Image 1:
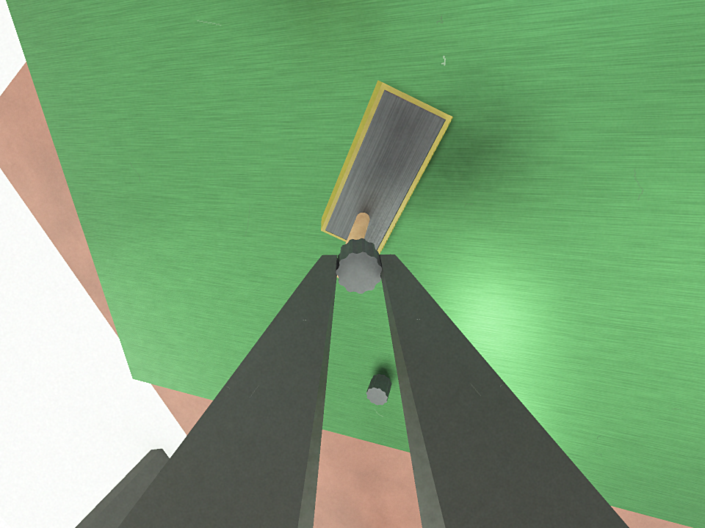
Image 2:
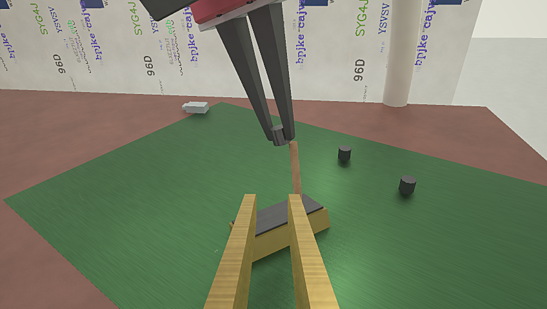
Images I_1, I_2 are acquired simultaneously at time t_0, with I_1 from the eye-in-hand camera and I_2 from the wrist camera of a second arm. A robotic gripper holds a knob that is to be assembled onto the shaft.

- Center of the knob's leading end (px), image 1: (358, 257)
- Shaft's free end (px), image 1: (344, 272)
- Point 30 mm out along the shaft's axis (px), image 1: (329, 314)
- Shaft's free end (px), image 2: (292, 142)
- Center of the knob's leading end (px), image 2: (282, 142)
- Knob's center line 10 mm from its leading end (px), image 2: (279, 132)
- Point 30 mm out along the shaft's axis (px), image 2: (290, 110)
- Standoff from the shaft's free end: 1.5 mm
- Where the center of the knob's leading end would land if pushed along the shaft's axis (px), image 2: (282, 144)
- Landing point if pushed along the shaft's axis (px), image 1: (359, 256)
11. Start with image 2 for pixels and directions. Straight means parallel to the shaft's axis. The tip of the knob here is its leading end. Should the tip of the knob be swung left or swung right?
It should be swung left.
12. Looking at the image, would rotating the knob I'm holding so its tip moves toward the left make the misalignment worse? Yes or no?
No
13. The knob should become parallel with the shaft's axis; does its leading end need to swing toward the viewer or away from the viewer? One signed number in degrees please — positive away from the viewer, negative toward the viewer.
1.5
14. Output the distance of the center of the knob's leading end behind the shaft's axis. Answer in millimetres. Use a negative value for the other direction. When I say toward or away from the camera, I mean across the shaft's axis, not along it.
-2.6
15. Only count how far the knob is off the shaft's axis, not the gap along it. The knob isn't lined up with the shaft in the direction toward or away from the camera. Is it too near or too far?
Too near
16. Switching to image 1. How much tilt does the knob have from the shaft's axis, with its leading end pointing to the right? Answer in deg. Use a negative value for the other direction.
-6.6
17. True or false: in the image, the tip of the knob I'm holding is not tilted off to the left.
False
